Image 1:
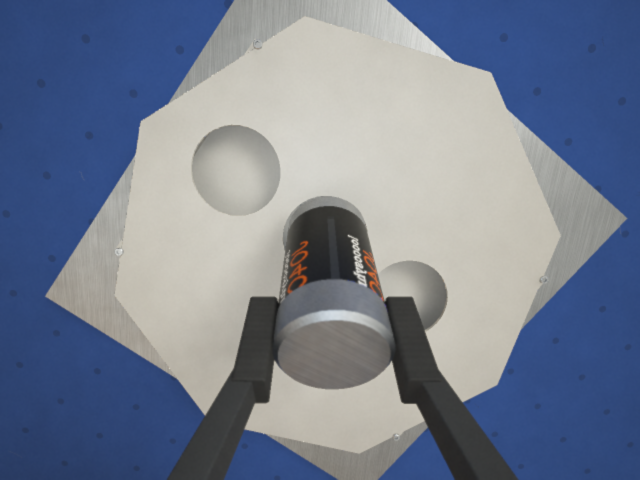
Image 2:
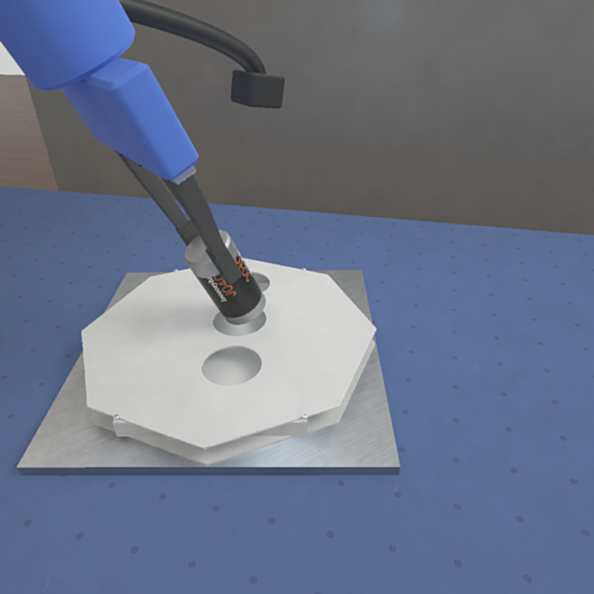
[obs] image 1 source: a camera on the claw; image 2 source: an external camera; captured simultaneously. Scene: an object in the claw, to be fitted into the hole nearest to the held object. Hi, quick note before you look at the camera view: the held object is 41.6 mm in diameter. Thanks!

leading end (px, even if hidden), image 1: (326, 229)
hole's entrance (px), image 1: (325, 238)
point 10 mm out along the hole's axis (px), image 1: (326, 242)
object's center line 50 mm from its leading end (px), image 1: (330, 294)
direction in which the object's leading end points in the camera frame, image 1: [0.01, -0.56, 0.83]
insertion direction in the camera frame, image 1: [-0.02, -0.20, 0.98]
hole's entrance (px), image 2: (239, 319)
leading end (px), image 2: (245, 308)
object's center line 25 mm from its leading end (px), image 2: (234, 290)
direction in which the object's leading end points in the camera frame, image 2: [0.34, 0.65, 0.68]
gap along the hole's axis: 9.6 mm
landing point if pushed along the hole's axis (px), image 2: (246, 316)
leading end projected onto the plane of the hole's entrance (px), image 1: (325, 226)
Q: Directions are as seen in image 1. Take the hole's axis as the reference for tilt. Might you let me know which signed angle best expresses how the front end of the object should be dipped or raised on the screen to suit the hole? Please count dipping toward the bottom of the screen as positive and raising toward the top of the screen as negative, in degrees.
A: +23°
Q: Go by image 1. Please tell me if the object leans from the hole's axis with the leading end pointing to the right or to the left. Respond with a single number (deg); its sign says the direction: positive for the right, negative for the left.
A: 1
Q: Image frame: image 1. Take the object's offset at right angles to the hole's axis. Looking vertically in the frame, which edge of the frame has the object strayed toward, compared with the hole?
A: The top edge
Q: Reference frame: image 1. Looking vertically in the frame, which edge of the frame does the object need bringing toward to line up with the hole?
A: The bottom edge
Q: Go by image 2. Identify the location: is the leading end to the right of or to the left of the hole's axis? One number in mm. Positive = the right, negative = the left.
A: 6.5
